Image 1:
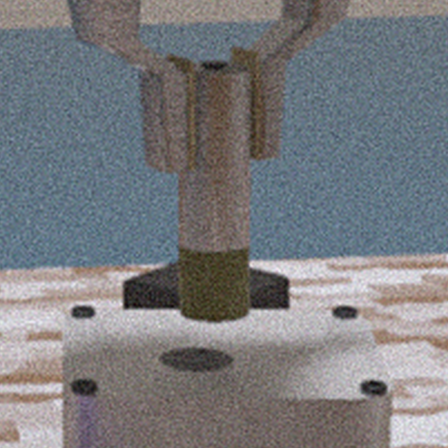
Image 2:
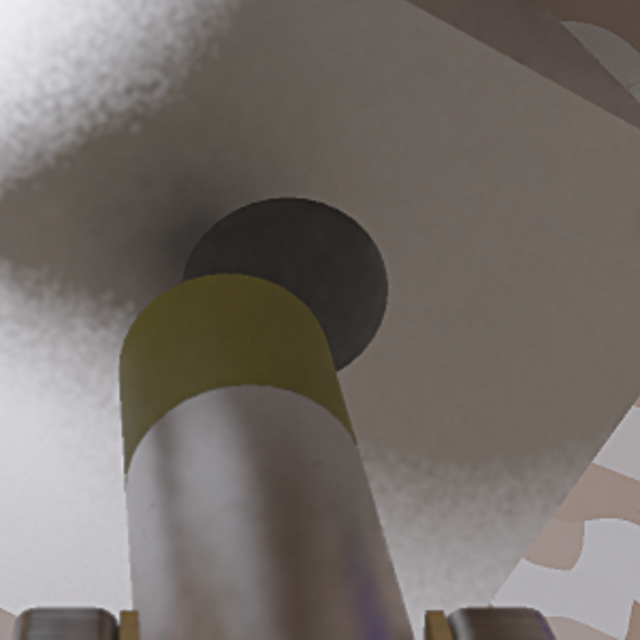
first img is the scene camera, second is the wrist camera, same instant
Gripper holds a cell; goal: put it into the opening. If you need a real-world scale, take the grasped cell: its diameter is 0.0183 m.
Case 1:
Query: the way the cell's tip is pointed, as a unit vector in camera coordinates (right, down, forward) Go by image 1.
[0.03, 0.97, 0.26]
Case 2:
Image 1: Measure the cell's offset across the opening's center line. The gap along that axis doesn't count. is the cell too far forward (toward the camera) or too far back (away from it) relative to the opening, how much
too far back, 5.0 mm
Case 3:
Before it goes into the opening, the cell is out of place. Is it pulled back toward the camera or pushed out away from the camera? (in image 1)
Pushed out
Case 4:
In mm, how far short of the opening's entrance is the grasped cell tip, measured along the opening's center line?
11.0 mm
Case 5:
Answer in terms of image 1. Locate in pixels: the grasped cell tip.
(214, 313)
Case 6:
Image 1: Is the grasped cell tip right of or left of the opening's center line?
right
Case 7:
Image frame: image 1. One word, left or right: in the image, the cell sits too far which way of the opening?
right
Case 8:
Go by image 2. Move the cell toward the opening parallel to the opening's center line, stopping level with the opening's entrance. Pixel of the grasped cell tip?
(213, 311)
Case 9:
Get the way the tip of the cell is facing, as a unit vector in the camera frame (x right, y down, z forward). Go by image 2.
[0.00, -0.33, 0.94]
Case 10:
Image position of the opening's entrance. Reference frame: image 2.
(284, 294)
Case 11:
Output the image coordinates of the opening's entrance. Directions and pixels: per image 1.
(196, 359)
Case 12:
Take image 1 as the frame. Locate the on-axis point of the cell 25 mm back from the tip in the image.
(214, 220)
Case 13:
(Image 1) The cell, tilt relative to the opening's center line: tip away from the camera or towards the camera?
towards
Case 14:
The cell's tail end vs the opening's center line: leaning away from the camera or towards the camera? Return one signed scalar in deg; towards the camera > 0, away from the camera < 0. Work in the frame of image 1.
-2
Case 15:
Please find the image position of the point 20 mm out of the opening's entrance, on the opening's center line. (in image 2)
(313, 398)
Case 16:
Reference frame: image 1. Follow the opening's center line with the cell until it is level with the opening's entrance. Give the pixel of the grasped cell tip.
(213, 353)
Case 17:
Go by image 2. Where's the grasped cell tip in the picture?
(223, 367)
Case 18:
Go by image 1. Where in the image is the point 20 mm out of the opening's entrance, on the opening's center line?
(197, 286)
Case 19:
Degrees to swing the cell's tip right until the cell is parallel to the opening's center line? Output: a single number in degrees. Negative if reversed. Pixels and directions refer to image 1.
-1
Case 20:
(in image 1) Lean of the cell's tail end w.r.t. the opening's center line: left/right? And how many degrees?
1° left
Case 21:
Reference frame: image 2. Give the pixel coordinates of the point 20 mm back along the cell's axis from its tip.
(246, 497)
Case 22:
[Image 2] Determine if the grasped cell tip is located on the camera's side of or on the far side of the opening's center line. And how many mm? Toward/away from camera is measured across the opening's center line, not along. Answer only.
0.2 mm to the far side
